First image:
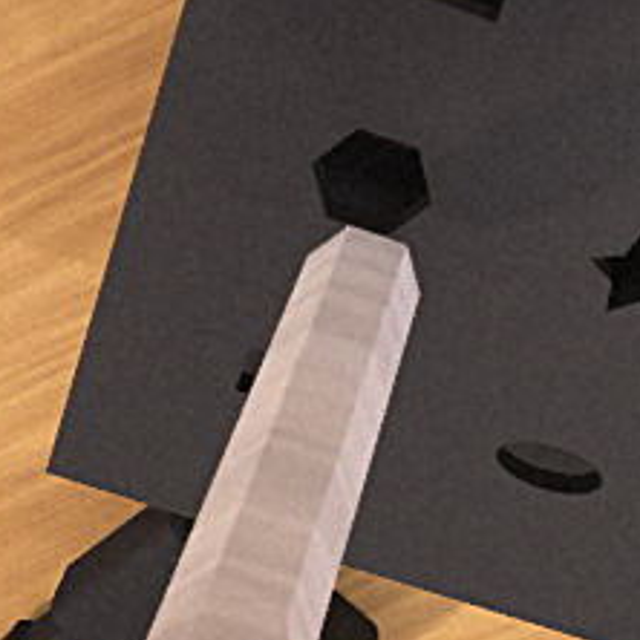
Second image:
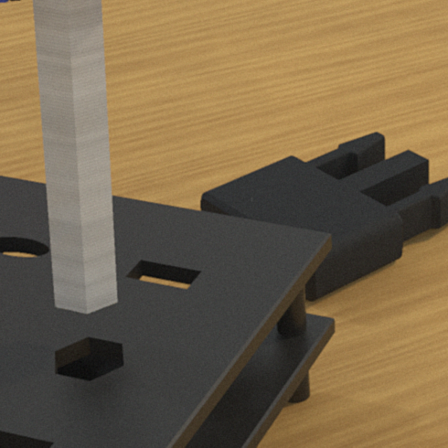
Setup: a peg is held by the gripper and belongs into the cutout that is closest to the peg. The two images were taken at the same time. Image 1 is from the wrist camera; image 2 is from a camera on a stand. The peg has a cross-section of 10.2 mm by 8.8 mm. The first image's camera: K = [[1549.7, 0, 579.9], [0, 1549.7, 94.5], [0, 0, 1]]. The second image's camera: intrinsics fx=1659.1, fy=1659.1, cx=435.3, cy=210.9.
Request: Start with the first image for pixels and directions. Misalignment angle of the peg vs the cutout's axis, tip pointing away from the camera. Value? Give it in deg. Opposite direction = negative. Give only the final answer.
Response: -3
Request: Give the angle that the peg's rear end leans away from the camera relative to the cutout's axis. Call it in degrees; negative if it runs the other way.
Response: +3
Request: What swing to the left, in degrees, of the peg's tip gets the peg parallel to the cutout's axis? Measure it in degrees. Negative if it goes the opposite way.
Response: +2
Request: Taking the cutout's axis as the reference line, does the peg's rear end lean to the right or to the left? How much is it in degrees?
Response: 2° left
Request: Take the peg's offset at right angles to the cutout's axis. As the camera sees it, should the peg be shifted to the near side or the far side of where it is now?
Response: the near side
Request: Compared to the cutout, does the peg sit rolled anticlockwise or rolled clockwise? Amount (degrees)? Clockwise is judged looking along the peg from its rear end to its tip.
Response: 1° anticlockwise
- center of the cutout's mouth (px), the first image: [372, 183]
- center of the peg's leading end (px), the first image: [364, 273]
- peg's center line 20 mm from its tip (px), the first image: [311, 423]
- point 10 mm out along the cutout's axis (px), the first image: [354, 241]
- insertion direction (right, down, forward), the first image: [0.03, -0.43, 0.90]
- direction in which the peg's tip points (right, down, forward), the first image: [0.08, -0.46, 0.88]
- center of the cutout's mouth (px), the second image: [89, 358]
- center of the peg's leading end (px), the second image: [85, 296]
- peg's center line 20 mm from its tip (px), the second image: [78, 174]
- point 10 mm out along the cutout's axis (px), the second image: [81, 301]
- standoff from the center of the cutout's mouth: 7.8 mm
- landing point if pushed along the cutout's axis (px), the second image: [91, 340]
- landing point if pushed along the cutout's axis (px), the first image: [377, 227]
